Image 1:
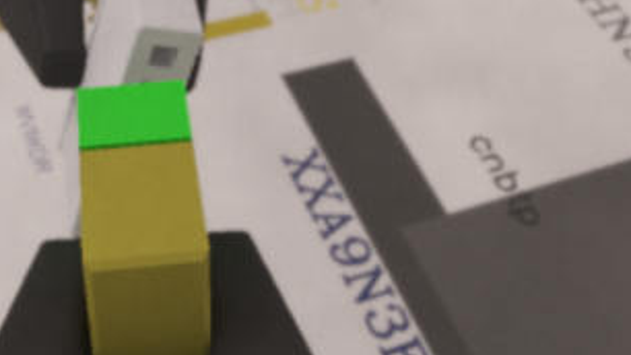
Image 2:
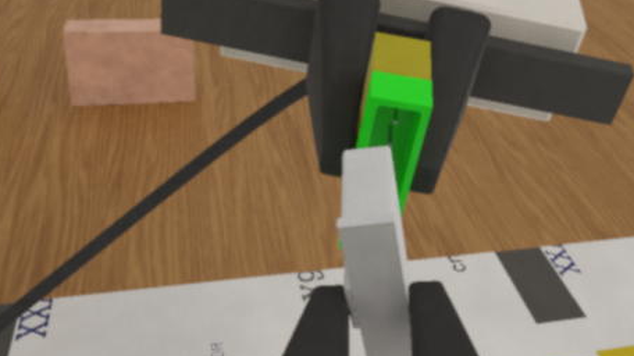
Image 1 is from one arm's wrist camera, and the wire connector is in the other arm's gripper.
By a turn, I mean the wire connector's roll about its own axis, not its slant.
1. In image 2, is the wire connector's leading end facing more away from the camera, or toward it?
Away
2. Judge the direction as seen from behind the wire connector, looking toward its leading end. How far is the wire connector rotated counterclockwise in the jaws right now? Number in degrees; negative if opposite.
4.7
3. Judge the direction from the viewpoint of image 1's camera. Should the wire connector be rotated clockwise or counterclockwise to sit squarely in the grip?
Counterclockwise
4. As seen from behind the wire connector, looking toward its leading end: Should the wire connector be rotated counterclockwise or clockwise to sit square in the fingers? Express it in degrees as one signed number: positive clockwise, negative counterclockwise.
4.7
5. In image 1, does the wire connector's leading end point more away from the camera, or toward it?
Toward
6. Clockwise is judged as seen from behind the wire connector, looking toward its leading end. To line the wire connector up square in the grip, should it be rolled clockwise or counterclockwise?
Clockwise
